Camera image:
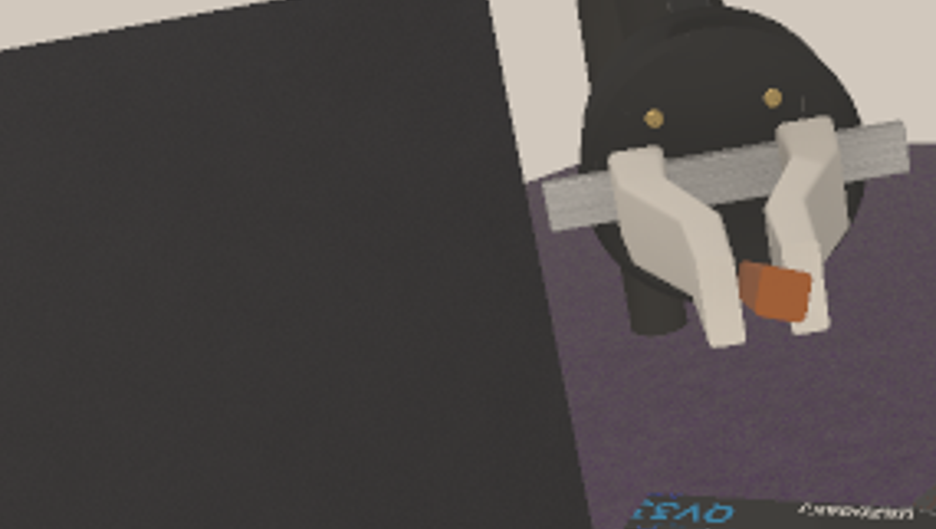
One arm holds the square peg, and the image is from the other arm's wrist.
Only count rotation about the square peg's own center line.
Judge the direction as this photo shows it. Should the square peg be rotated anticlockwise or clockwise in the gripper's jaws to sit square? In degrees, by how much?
19° anticlockwise

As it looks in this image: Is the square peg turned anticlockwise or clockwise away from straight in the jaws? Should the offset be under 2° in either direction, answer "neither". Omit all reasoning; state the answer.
Clockwise

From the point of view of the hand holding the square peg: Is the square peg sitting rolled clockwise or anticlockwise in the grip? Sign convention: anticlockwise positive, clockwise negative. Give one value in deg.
19
